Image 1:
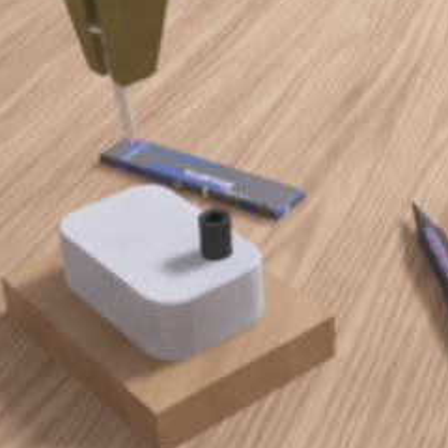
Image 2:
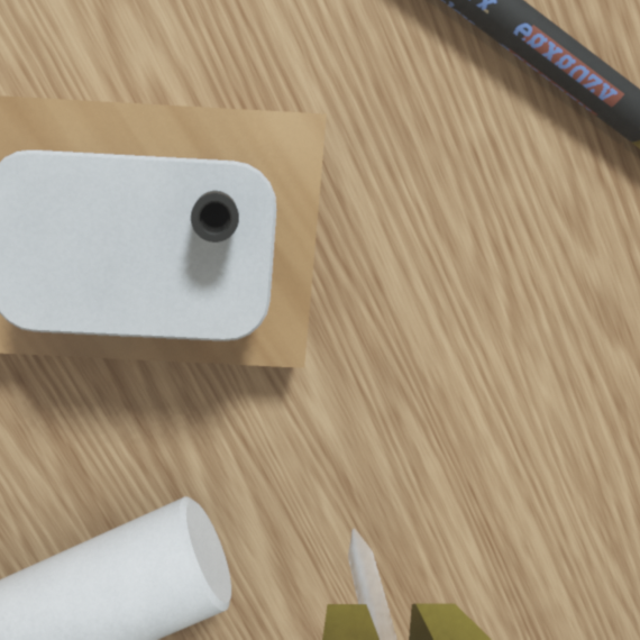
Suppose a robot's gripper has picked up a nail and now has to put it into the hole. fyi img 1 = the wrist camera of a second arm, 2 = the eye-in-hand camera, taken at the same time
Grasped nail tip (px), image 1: [132, 144]
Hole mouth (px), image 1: [214, 217]
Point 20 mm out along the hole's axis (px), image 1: [209, 147]
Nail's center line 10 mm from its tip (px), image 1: [123, 102]
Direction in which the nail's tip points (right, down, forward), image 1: [0.12, 0.84, 0.52]
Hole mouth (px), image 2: [214, 218]
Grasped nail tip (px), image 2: [354, 530]
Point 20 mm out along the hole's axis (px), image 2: [213, 231]
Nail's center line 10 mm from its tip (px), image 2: [371, 597]
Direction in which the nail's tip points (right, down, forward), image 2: [0.03, -0.32, 0.95]
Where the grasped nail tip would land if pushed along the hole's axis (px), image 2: [306, 399]
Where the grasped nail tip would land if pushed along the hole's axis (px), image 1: [149, 300]
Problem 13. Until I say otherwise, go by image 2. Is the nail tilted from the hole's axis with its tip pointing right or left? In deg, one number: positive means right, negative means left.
+2
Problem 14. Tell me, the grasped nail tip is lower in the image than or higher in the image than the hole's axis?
Lower
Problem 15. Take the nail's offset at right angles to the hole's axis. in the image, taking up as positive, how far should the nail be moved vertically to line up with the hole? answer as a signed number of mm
+33 mm
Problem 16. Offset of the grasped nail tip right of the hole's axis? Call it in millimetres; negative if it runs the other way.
+16
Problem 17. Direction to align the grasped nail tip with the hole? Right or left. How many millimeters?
Left, 16 mm
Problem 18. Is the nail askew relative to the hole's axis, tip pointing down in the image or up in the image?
Up
